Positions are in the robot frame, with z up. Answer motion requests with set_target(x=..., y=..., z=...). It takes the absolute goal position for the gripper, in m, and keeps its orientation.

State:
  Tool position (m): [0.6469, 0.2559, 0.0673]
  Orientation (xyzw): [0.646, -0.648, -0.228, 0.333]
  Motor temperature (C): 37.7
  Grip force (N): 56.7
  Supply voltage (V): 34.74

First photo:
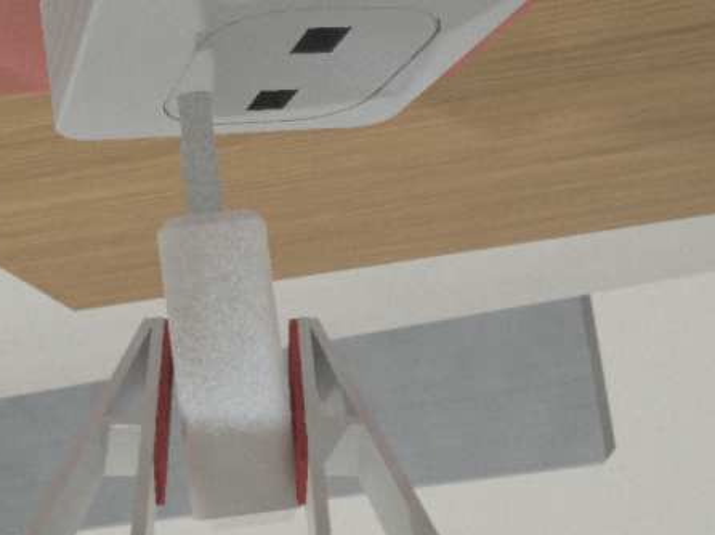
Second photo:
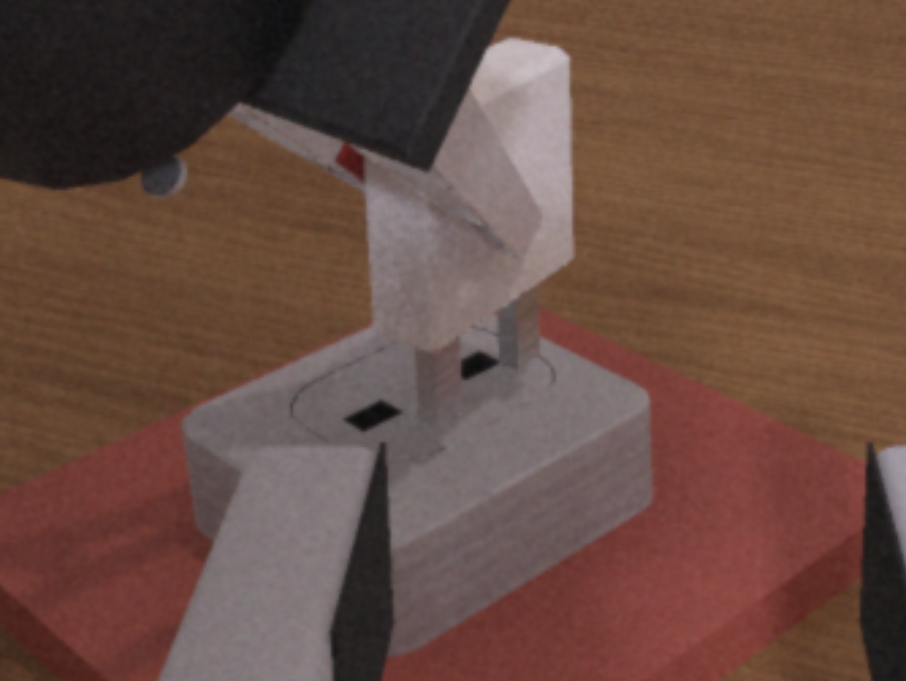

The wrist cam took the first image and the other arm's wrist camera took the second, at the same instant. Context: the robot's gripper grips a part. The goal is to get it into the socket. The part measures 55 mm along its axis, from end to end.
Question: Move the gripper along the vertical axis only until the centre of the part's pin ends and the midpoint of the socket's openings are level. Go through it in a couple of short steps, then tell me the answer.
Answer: Now at [0.6469, 0.2559, 0.0673]
Move by [0.0000, 0.0000, -0.0066]
x: 0.6469 + 0.0000 = 0.6469
y: 0.2559 + 0.0000 = 0.2559
z: 0.0673 - 0.0066 = 0.0607
Answer: set_target(x=0.6469, y=0.2559, z=0.0607)
